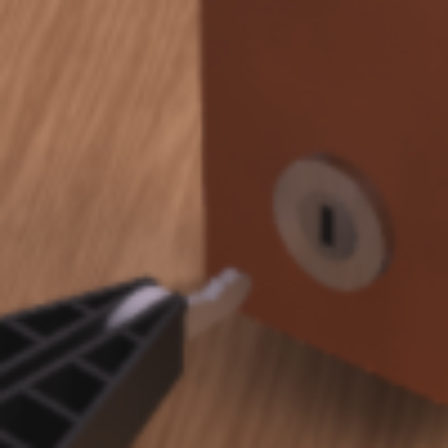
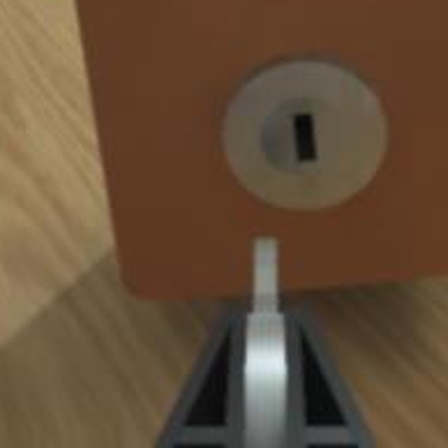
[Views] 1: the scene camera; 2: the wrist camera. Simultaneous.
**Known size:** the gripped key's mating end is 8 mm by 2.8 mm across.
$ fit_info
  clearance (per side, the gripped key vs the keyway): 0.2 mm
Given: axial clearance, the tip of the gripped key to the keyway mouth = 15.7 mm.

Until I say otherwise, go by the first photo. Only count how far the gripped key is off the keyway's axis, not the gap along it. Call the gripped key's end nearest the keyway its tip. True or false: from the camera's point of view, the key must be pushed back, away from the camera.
False

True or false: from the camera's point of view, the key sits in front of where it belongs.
False
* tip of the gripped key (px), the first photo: [245, 279]
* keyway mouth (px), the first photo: [327, 226]
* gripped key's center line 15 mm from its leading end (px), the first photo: [192, 313]
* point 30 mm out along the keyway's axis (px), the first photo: [224, 292]
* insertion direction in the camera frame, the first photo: [0.54, -0.53, 0.66]
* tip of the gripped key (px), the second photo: [265, 246]
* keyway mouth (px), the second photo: [304, 137]
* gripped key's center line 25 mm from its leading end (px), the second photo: [265, 397]
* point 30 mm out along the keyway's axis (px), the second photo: [316, 270]
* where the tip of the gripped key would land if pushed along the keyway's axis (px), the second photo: [265, 180]
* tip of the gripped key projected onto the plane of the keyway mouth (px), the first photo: [298, 245]
